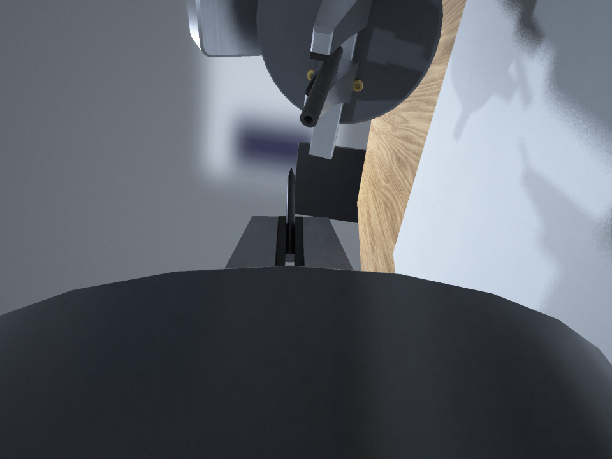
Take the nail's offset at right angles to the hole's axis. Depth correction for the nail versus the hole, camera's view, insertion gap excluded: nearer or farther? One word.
nearer
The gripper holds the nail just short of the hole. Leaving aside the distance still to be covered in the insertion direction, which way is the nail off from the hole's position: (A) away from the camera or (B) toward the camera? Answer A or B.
A
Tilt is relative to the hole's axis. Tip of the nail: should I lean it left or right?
Right.
